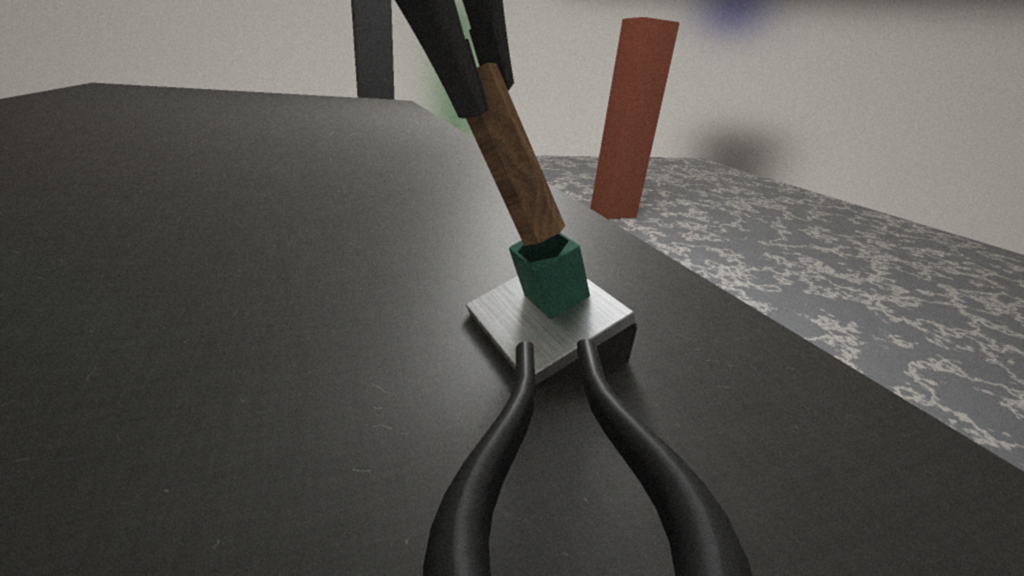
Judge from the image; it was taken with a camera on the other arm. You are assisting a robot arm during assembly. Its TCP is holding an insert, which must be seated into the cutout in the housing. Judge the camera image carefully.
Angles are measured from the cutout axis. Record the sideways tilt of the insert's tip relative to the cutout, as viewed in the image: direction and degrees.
Right, 9°
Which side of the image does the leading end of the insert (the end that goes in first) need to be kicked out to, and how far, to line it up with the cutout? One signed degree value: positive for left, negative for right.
9°
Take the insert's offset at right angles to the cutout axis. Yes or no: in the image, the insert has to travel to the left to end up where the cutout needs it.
Yes
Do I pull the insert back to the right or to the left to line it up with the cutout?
left
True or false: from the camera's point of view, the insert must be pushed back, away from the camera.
False
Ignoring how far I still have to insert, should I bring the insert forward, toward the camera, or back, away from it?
I should bring it forward.
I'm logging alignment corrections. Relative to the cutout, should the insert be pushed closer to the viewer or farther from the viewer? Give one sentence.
It should be pushed closer to the viewer.
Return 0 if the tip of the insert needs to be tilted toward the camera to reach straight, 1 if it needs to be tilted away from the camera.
1
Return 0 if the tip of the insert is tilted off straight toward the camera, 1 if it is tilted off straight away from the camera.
0
